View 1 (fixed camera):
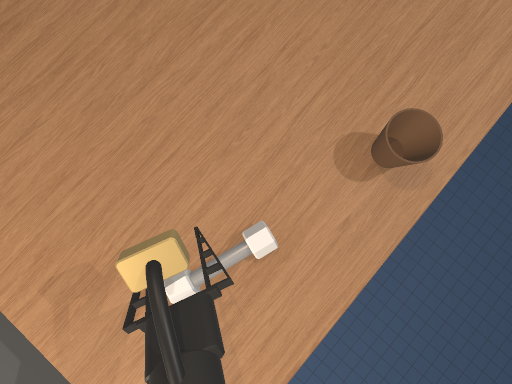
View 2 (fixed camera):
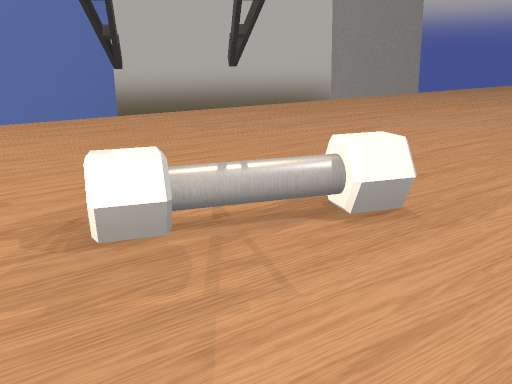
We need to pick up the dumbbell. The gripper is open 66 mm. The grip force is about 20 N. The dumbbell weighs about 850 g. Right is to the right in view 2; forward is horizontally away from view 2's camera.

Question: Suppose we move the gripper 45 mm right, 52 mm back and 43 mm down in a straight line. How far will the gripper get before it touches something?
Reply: All the way
